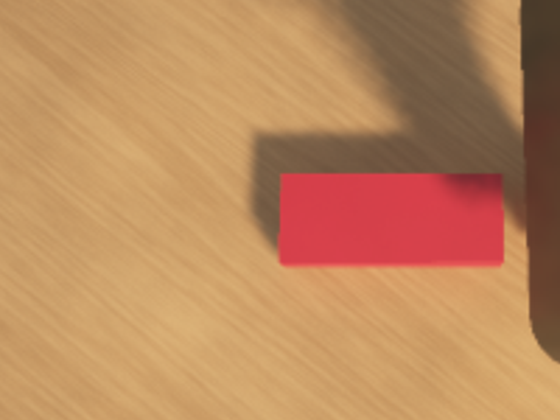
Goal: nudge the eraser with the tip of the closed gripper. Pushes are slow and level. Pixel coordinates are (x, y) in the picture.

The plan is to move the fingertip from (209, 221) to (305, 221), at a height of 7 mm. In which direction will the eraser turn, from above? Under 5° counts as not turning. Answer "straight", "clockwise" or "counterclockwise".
straight
